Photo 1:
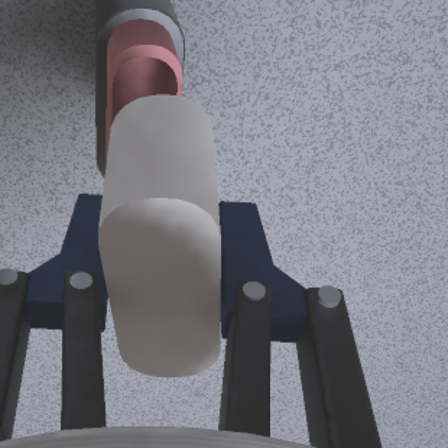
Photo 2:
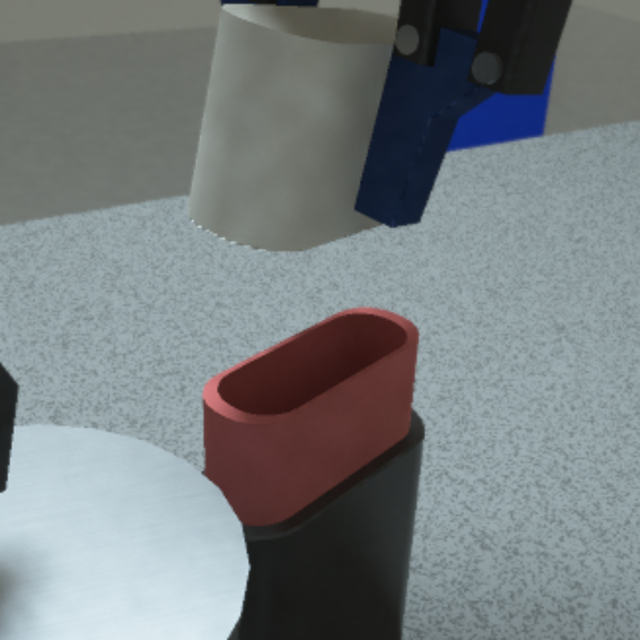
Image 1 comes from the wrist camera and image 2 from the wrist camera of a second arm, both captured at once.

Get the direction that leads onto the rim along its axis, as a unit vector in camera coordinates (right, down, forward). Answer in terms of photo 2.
[-0.06, 0.87, 0.50]

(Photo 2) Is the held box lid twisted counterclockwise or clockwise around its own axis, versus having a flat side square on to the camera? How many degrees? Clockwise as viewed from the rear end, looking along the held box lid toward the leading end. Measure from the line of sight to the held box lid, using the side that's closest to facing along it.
Clockwise, 30°

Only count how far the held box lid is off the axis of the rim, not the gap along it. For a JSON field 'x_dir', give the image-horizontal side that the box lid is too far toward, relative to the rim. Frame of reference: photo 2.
left

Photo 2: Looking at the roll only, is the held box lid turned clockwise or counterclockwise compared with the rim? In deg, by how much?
Counterclockwise, 7°

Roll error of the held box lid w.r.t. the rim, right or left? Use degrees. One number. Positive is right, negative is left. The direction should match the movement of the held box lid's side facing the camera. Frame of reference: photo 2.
7

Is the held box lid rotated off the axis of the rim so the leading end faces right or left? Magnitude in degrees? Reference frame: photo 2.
Left, 10°

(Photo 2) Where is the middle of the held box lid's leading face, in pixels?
[309, 210]

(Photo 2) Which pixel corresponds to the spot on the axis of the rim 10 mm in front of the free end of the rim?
[319, 315]

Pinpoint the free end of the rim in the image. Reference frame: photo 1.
[142, 140]

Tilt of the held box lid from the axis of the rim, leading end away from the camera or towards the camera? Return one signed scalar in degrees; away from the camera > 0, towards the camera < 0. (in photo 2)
-4

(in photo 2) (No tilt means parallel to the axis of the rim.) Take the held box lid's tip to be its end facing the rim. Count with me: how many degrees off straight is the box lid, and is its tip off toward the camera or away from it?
4 degrees, toward the camera.

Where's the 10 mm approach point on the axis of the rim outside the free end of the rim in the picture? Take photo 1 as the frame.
[144, 156]

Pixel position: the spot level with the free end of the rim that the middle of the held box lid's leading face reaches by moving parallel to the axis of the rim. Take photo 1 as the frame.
[156, 142]

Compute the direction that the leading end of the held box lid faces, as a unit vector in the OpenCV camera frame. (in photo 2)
[-0.23, 0.88, 0.42]

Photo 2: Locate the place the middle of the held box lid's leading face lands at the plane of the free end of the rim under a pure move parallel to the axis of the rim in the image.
[304, 351]

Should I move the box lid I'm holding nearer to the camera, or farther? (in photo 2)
I should move it nearer.

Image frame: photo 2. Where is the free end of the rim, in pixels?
[317, 359]

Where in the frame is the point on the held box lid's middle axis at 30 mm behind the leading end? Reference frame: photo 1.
[164, 286]

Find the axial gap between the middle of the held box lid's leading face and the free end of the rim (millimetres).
30.7 mm

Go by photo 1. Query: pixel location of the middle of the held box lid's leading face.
[166, 196]

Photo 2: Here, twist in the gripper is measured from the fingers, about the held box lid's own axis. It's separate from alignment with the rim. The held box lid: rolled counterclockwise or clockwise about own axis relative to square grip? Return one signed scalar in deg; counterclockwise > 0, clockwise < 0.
7
